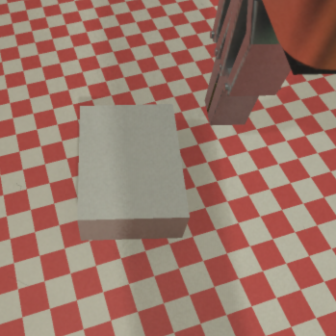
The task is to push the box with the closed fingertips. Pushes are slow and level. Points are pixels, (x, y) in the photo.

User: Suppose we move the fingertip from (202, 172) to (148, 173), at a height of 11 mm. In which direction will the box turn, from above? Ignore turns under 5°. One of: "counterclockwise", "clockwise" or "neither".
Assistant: neither

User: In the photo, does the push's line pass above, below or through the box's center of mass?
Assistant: Through it

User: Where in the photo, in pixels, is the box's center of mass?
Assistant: (128, 169)

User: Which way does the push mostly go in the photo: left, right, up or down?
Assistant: left
